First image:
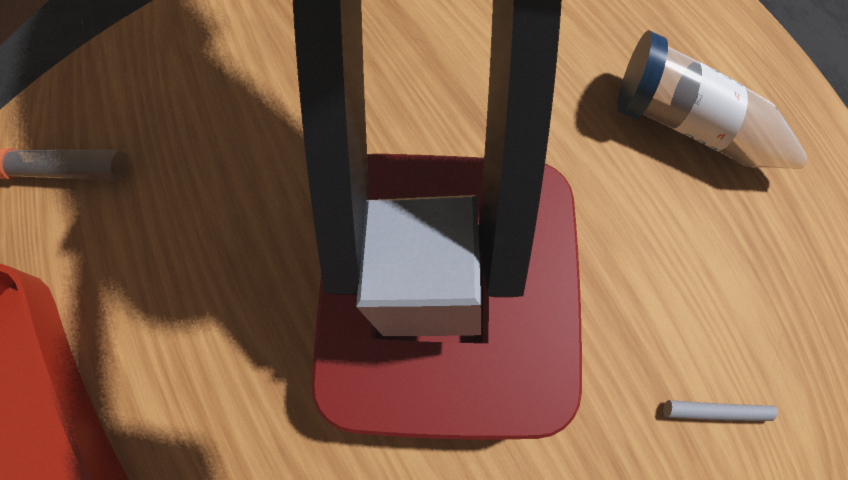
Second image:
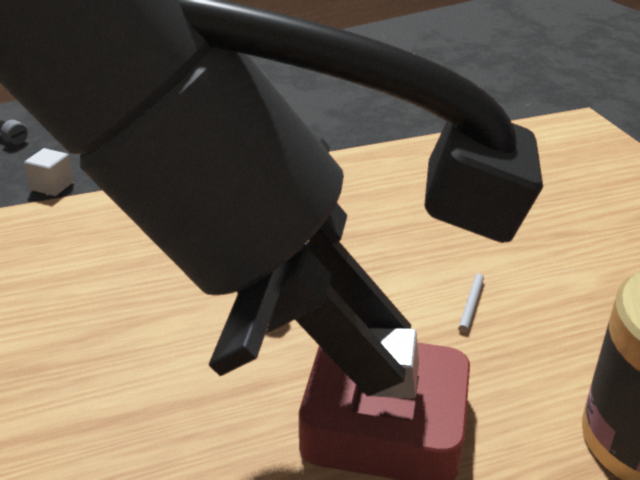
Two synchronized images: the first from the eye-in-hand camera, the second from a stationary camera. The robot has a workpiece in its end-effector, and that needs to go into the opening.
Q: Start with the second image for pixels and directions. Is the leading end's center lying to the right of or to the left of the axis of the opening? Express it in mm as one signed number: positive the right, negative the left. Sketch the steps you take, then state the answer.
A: Leading end at x=394, y=379, opening at x=385, y=393
Gap along the axis ≈ 8.1 mm
Pushed straight in, it lands at x=392, y=394
Its miss has a component of 8.0 px to the right
Scale that way ≈ 2.55 px/mm
Offset = 8.0 / 2.55 = 3.1 mm
Answer: 3.1

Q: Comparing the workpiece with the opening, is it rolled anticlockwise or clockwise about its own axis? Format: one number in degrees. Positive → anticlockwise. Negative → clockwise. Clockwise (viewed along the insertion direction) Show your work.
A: Across its leading end, its midline runs from x=373, y=378 to x=415, y=380
Matched to the opening, that would run from x=373, y=378 to x=415, y=381
So it's rolled about 2° anticlockwise
Answer: 2

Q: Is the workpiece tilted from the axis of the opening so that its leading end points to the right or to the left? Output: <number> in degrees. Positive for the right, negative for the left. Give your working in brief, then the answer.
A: Leading end at x=394, y=379
20 mm back along its center line: x=389, y=346
If it were straight, that would be at x=397, y=341
The difference has a component of 6.9 px to the left
At about 2.69 px/mm, that's 6.9 / 2.69 = 2.6 mm
Its back end leans asin(2.6 / 20) = 7° that way, so its leading end points to the right
Answer: 7

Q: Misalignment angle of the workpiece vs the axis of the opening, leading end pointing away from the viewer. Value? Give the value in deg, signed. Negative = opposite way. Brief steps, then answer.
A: Leading end at x=394, y=379
20 mm back along its center line: x=389, y=346
If it were straight, that would be at x=397, y=341
The difference has a component of 4.6 px toward the viewer
At about 1.83 px/mm, that's 4.6 / 1.83 = 2.5 mm
Its back end leans asin(2.5 / 20) = 7° that way, so its leading end points away from the viewer
Answer: 7
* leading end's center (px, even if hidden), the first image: x=432, y=290
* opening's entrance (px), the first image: x=431, y=284
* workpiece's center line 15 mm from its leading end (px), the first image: x=422, y=260
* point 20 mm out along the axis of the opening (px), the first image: x=434, y=257
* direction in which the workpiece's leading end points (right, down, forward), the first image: [0.15, 0.42, 0.90]
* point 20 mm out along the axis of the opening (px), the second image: x=387, y=356
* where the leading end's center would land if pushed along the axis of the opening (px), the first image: x=431, y=298

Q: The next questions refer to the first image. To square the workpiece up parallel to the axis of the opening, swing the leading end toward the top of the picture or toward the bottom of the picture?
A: up
